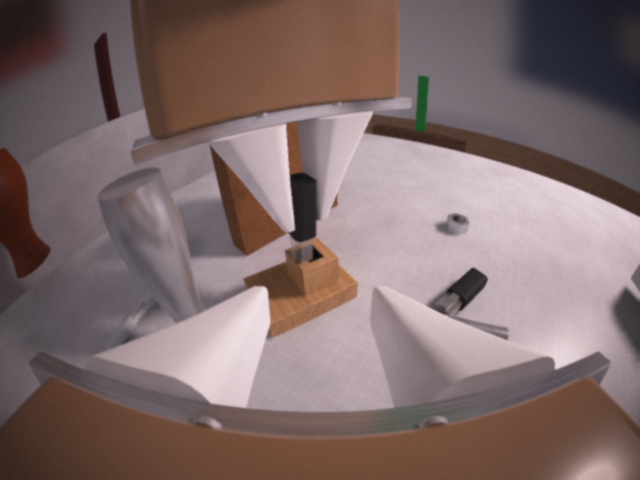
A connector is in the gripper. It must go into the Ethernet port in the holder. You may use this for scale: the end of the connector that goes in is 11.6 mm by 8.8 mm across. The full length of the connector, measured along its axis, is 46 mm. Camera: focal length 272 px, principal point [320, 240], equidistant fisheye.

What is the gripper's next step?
Swing the connector's top 3° left, pivoting on its tip. Shift the connector 4.9 mm right and 2.2 mm farther from the camera. Then guide it straight in.
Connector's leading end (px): [302, 255]
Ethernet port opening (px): [310, 253]
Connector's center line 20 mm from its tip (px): [301, 225]
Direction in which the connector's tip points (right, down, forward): [-0.01, 0.82, 0.57]

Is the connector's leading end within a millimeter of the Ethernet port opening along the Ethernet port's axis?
Yes
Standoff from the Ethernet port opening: 0.3 mm
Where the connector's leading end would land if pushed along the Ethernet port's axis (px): [302, 256]
